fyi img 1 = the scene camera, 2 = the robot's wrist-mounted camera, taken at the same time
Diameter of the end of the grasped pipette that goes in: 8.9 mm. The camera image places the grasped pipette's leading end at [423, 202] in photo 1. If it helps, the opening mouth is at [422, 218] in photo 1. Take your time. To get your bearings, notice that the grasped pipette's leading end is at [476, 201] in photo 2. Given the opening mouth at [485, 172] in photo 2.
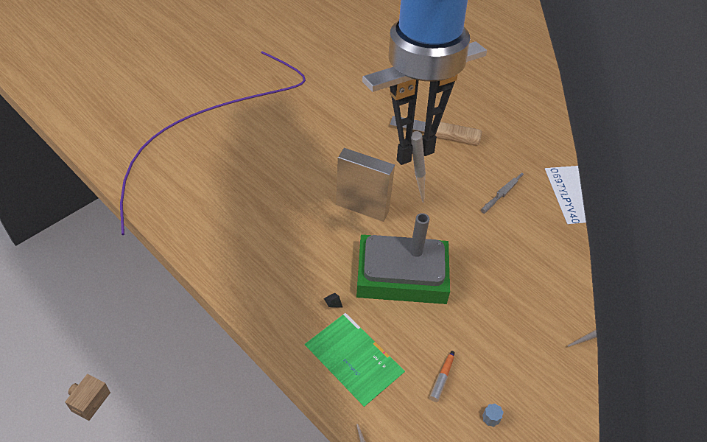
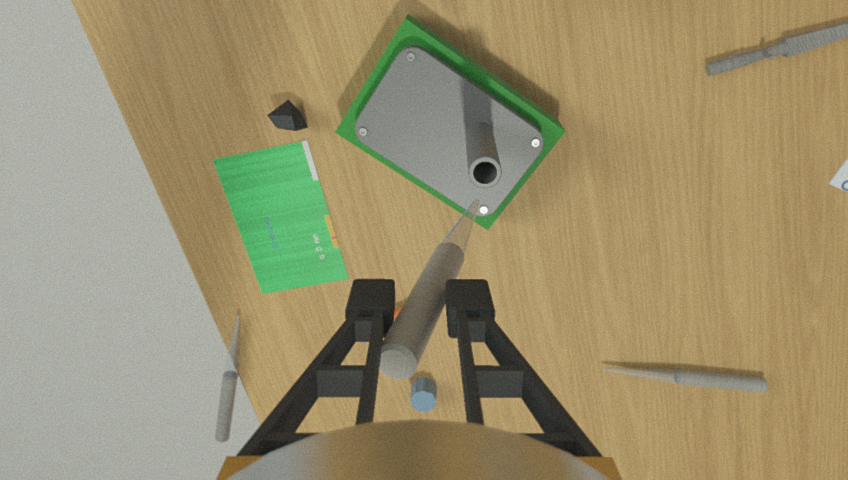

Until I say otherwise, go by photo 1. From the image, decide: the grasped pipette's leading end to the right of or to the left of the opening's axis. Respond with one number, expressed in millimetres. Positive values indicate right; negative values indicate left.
-2.4

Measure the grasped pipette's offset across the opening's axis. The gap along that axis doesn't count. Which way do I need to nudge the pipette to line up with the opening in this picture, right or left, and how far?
Right, 2.4 mm

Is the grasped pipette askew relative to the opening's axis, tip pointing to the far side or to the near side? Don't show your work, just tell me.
Far side

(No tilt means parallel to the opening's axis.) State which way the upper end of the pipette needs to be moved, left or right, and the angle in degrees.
Right, 9 degrees

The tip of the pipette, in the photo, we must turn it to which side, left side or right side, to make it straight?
left

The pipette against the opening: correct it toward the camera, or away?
away

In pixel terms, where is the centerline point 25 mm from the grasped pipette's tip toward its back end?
[421, 186]

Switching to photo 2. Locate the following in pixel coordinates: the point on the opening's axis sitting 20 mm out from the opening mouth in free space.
[487, 190]

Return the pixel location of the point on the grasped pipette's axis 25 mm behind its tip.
[463, 228]

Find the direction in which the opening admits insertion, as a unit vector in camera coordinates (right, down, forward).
[0.04, -0.42, 0.91]

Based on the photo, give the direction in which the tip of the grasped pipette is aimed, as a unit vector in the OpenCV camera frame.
[0.25, -0.41, 0.88]

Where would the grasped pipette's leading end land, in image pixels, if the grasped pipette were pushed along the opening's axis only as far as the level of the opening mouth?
[474, 175]

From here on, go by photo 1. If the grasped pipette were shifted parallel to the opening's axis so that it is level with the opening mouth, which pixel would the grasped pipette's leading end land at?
[419, 220]
